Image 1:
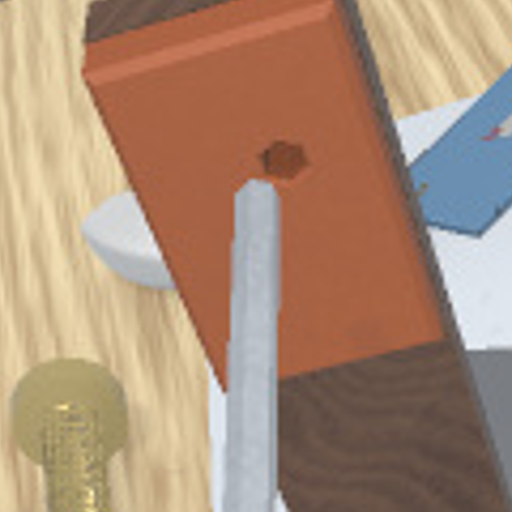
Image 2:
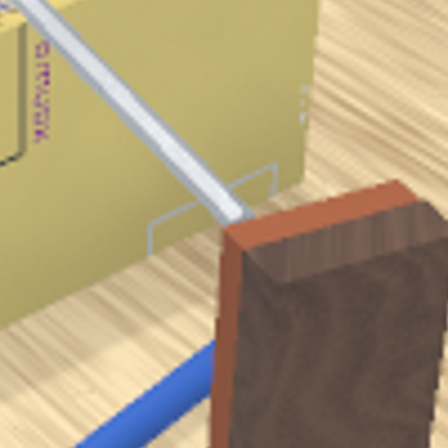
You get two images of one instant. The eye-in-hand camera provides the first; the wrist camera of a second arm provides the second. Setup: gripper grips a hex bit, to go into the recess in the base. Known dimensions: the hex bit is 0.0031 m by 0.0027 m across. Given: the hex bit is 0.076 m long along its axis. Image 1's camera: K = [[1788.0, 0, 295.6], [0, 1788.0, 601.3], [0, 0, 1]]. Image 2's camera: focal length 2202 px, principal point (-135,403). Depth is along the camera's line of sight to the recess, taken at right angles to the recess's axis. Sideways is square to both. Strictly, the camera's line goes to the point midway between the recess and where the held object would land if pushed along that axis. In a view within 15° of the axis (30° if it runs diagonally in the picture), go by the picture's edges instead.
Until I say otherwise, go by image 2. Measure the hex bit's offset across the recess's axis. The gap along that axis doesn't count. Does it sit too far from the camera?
No.
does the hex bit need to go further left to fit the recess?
yes
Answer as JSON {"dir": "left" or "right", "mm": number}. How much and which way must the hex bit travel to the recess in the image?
{"dir": "left", "mm": 2.6}
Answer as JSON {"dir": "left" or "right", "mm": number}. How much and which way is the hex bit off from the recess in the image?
{"dir": "right", "mm": 2.6}
